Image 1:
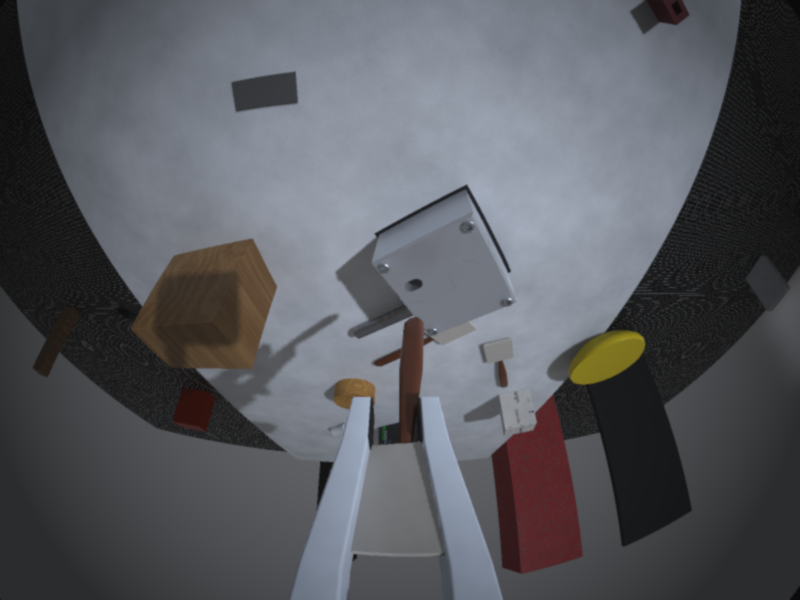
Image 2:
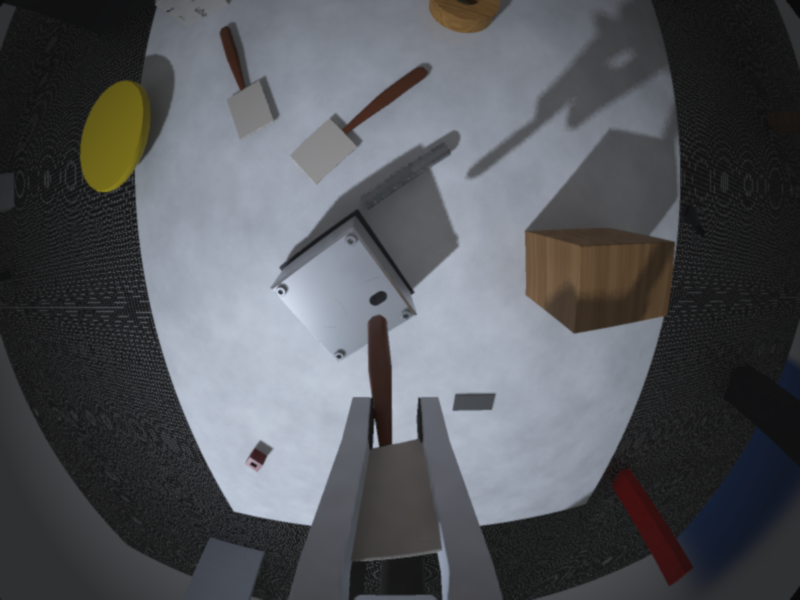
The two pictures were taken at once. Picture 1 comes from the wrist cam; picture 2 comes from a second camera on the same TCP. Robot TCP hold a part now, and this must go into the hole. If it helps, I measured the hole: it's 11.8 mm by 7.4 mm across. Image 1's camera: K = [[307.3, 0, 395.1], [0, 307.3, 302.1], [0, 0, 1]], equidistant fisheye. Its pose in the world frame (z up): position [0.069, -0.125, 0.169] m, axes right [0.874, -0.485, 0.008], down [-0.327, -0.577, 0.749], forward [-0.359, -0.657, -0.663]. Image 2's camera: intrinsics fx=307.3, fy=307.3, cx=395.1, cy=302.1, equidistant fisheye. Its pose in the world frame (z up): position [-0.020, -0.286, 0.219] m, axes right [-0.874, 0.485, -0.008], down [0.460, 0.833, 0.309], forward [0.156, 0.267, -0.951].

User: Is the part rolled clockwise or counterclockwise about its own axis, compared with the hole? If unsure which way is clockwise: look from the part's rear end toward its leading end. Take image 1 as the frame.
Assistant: Clockwise
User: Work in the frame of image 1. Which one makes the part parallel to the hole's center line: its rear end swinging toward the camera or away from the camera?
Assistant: Away
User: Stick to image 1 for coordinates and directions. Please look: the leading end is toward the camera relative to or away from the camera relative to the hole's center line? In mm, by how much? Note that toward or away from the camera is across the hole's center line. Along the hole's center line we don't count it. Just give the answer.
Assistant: Away, 1.9 mm
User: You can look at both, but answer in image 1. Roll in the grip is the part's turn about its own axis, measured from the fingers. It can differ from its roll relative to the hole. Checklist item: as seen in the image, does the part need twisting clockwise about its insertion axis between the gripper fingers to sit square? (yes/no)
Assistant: Yes
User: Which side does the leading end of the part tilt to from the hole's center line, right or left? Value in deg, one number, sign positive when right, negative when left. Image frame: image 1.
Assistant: 0
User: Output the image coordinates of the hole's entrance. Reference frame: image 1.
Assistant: (413, 285)
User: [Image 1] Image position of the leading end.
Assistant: (414, 320)
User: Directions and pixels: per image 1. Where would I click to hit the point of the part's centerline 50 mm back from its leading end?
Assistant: (409, 391)
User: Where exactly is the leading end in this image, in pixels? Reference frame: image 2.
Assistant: (376, 318)
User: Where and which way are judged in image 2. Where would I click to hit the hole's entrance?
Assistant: (378, 298)
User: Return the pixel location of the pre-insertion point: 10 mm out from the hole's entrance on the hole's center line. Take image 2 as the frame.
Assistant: (378, 305)
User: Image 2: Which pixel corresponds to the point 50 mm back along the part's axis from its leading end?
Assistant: (381, 393)
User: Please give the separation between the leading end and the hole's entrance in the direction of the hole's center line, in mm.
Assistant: 27.9 mm
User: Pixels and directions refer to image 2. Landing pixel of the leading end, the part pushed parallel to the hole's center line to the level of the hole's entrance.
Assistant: (375, 295)
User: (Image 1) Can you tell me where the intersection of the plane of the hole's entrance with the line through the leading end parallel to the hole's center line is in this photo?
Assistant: (416, 288)
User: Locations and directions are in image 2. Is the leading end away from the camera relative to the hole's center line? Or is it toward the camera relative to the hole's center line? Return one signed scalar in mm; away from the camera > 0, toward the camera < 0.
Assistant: -2.0
